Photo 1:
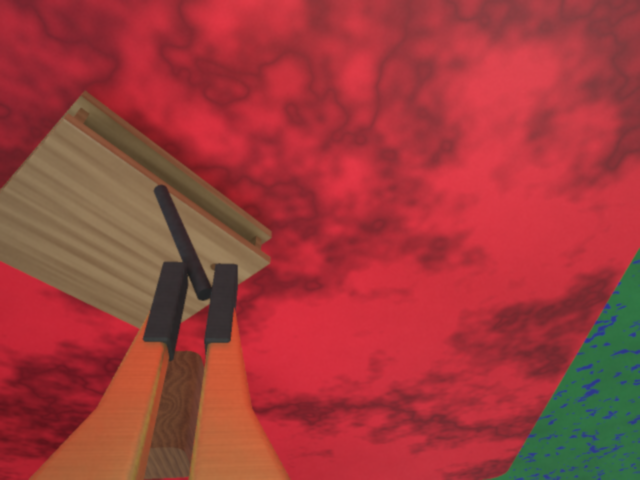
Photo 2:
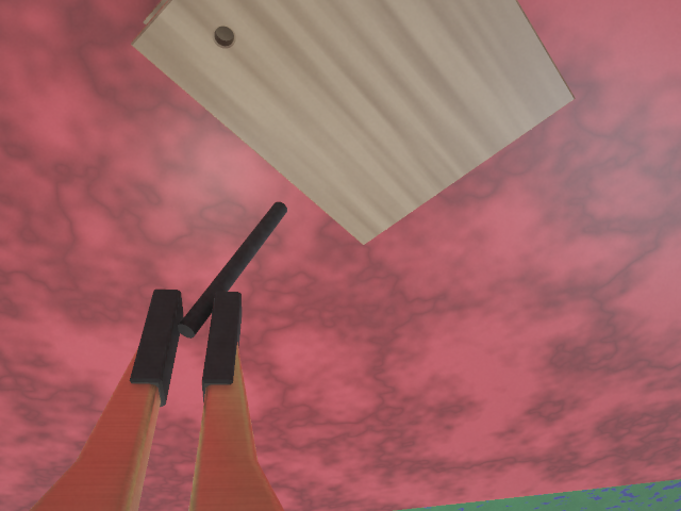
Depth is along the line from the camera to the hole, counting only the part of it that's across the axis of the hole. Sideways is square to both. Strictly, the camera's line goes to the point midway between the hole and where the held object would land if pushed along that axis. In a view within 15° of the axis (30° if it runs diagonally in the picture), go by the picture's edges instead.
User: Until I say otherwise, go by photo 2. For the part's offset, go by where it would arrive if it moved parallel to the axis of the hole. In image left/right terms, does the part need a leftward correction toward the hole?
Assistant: Yes
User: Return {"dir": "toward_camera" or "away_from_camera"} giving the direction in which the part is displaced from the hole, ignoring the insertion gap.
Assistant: {"dir": "away_from_camera"}
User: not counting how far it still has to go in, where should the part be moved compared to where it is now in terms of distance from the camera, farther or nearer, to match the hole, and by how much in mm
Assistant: nearer, 40.2 mm
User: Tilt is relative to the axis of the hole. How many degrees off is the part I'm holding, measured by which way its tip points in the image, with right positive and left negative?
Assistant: 24.7°
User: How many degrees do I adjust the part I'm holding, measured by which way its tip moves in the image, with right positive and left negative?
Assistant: -24.7°
